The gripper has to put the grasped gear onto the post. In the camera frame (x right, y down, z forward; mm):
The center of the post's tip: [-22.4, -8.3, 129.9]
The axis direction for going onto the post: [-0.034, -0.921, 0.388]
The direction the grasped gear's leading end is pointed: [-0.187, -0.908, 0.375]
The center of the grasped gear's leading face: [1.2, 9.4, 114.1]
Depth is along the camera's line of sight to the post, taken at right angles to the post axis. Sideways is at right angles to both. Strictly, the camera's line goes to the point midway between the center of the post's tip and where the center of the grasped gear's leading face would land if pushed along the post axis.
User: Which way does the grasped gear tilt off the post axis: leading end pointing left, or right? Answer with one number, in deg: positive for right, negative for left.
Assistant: -9
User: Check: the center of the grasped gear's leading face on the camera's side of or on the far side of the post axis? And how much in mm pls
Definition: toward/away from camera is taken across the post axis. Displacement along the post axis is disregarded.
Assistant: Camera's side, 9.4 mm
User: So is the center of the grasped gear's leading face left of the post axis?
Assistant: No
